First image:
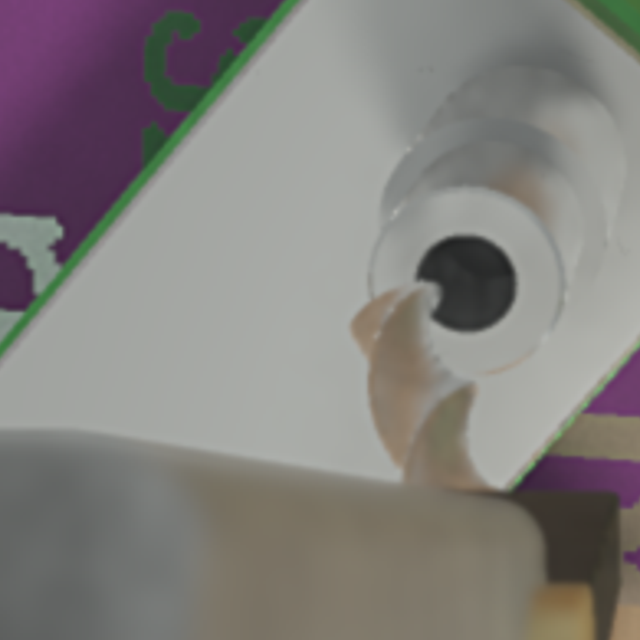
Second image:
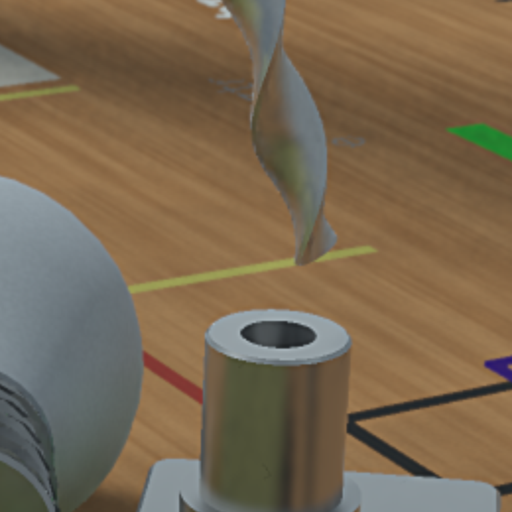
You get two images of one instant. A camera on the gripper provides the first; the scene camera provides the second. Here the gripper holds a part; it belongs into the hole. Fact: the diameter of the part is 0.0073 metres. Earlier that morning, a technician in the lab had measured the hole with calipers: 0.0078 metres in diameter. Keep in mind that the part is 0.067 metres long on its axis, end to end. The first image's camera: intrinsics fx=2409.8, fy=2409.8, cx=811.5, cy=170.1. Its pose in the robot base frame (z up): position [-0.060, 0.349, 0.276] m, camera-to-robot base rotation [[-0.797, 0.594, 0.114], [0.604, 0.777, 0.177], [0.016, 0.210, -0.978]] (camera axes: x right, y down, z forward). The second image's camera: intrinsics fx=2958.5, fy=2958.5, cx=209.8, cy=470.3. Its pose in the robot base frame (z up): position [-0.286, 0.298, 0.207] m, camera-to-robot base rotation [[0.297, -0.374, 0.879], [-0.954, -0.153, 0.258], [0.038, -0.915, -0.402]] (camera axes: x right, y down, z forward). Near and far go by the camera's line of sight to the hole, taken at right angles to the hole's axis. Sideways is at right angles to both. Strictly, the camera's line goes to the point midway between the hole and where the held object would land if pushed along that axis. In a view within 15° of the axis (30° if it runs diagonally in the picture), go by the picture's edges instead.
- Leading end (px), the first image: (396, 310)
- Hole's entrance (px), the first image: (466, 283)
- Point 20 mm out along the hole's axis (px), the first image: (429, 358)
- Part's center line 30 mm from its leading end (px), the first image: (453, 487)
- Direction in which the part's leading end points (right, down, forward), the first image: [-0.27, -0.31, 0.91]
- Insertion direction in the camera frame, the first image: [-0.02, -0.21, 0.98]
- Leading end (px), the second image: (315, 249)
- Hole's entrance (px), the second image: (278, 334)
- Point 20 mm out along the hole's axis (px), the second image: (288, 146)
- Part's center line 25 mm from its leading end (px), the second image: (259, 21)
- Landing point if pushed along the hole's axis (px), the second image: (311, 328)
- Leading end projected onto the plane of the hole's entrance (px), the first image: (413, 280)
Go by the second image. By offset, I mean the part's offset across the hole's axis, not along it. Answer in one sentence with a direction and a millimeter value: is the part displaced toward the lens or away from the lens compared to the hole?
It is displaced 2.3 mm away from the lens.
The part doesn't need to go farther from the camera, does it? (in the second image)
No, it doesn't.
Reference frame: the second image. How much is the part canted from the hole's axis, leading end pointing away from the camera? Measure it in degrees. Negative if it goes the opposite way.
4.3
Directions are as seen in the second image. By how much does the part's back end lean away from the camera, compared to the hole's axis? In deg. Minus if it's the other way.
-4.3
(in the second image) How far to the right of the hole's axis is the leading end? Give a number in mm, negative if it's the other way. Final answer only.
3.3
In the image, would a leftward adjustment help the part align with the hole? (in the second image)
Yes
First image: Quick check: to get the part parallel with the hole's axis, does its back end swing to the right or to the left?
Left
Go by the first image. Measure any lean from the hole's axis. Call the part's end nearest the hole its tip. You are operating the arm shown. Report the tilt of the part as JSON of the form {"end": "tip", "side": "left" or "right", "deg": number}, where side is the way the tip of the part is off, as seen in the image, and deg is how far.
{"end": "tip", "side": "left", "deg": 16.3}
